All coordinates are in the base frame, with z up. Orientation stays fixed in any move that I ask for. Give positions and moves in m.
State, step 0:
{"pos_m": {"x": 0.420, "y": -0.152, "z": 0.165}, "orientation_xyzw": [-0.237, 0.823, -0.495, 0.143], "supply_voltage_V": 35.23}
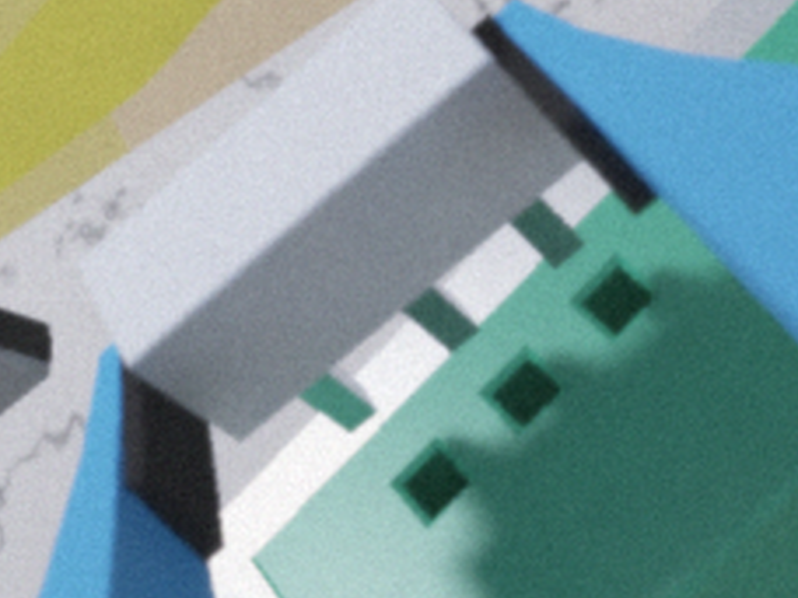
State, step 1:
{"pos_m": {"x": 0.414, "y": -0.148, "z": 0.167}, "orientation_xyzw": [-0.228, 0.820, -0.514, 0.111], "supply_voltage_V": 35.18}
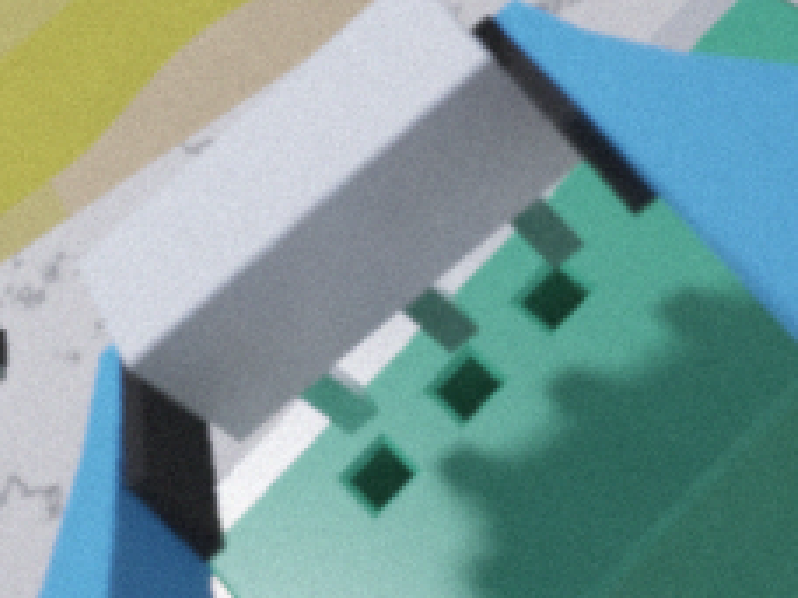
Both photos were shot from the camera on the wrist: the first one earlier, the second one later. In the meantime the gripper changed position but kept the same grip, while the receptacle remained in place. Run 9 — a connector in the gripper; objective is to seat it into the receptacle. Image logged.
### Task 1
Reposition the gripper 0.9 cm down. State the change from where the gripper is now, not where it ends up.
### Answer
{"x": 0.000, "y": 0.000, "z": -0.009}
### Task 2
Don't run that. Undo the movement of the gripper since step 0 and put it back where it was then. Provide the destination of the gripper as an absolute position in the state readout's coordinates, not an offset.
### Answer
{"x": 0.420, "y": -0.152, "z": 0.165}
